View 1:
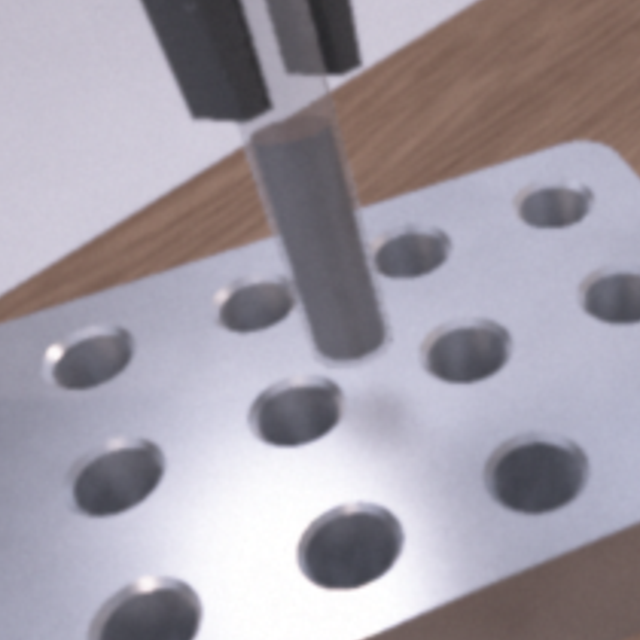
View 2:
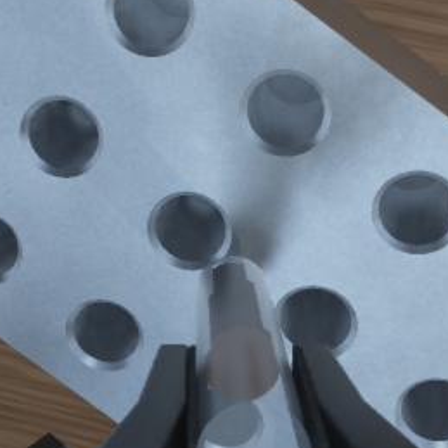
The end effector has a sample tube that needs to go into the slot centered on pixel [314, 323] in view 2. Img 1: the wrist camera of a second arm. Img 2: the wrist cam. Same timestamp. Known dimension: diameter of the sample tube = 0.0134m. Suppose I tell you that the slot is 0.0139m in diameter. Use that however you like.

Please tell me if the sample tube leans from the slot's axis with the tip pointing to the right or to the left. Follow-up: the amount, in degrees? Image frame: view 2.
8 deg left
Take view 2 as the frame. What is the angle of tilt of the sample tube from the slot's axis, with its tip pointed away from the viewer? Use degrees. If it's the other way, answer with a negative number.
+12
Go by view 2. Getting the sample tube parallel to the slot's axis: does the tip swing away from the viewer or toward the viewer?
toward
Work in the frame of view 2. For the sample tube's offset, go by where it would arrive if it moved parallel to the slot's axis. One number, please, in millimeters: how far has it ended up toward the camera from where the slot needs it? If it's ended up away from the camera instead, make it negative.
+8.1 mm
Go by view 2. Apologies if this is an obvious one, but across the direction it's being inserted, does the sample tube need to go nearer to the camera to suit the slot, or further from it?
further
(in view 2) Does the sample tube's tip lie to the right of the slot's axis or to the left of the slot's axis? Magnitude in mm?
16.3 mm left
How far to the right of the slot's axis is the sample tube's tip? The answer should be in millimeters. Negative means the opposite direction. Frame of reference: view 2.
-16.3
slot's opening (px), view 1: (466, 349)
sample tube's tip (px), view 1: (353, 348)
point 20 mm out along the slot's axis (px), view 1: (449, 257)
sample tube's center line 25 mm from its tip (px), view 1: (311, 201)
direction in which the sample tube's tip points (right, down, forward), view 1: [0.14, 0.80, 0.59]
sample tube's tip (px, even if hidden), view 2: (231, 290)
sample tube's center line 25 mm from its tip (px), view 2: (238, 338)
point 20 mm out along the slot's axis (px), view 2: (307, 382)
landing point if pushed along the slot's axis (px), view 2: (238, 268)
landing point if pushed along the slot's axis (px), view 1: (365, 386)
